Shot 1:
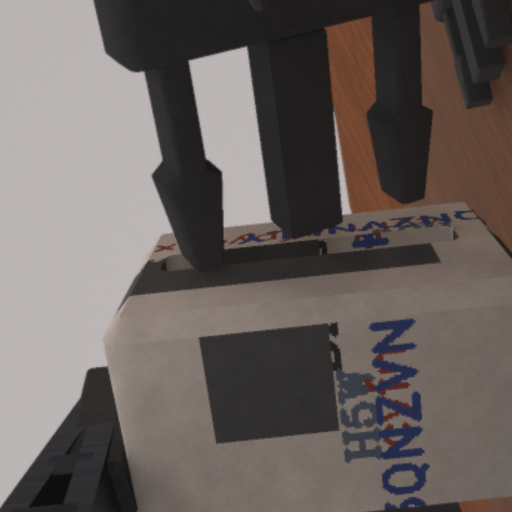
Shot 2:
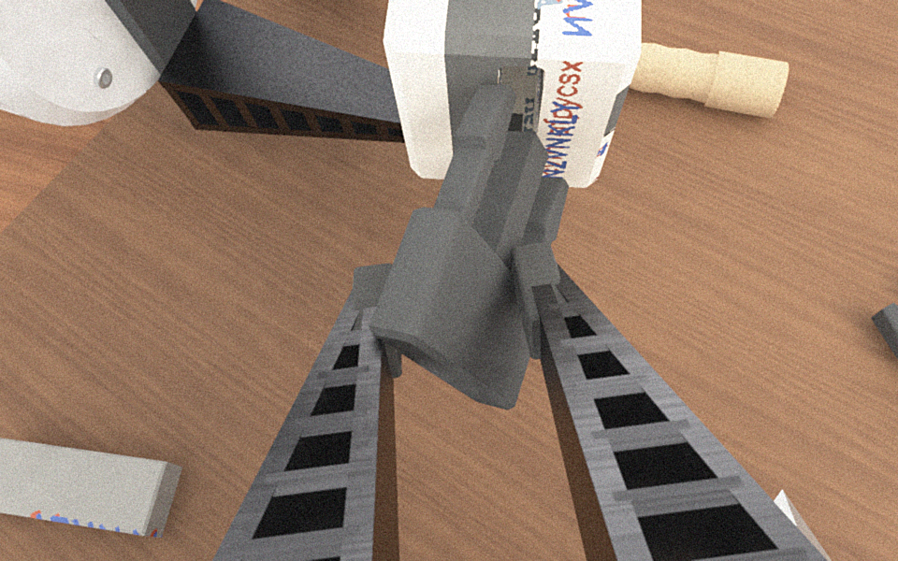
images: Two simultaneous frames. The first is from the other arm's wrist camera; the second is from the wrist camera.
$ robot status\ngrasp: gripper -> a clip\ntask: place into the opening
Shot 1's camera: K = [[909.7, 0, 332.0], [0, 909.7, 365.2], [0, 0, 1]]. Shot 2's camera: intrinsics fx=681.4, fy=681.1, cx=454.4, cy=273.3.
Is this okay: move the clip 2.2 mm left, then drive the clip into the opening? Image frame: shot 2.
Not yet. Swing the clip's rear end 13.3° right, pivoting on its leading end. Turn it 24.8° clockwise, as seen from its rear end. Then make that move, and guide it straight in.

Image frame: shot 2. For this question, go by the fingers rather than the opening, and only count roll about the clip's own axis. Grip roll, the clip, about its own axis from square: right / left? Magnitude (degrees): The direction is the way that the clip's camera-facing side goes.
left, 24.8°
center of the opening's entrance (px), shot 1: [309, 247]
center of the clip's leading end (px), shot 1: [307, 224]
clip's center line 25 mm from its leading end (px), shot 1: [285, 34]
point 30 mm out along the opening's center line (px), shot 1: [282, 5]
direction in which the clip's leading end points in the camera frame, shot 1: [0.08, 0.80, 0.59]
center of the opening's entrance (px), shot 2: [517, 128]
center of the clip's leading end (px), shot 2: [527, 141]
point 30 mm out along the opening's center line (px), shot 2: [507, 275]
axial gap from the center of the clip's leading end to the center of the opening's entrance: 2.6 mm
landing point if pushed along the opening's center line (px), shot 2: [528, 129]
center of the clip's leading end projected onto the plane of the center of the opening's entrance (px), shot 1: [309, 243]
